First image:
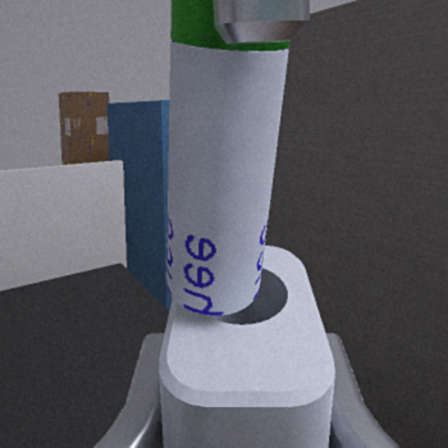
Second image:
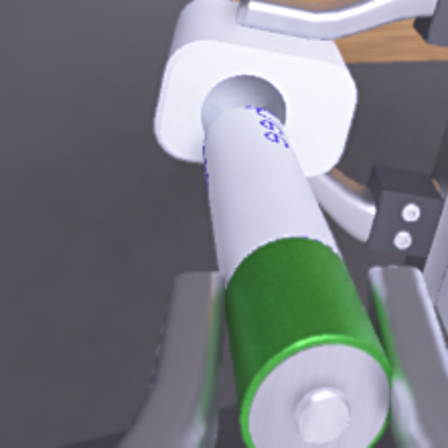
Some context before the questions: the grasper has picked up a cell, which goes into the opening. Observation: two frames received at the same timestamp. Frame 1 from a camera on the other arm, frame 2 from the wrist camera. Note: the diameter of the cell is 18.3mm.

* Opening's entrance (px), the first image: (240, 290)
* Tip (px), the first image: (213, 281)
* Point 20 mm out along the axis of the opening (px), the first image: (241, 200)
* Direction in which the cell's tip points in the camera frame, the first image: [-0.07, 0.93, 0.35]
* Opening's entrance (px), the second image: (244, 114)
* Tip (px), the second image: (245, 145)
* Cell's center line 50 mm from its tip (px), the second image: (293, 313)
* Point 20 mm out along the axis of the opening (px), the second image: (246, 164)
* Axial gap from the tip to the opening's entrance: 3.2 mm
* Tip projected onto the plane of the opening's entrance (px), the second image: (244, 138)
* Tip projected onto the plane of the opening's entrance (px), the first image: (213, 295)
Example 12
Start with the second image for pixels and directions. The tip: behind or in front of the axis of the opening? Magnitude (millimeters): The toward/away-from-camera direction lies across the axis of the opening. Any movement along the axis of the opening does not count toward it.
Behind, 5.7 mm
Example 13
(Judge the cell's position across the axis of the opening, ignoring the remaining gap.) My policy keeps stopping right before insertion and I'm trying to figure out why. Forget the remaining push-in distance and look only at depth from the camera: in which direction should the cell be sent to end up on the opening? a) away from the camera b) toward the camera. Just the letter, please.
b
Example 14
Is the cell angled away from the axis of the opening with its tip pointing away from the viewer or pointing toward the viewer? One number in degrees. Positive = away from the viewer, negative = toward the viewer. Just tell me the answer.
3
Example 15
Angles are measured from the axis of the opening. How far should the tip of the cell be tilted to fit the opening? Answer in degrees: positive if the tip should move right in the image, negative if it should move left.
+6°
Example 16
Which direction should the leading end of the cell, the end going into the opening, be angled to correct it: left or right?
right
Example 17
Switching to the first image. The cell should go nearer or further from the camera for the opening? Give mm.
Further, 1.3 mm.
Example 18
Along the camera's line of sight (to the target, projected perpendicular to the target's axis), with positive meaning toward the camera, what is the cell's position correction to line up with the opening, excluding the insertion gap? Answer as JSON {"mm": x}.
{"mm": -1.3}
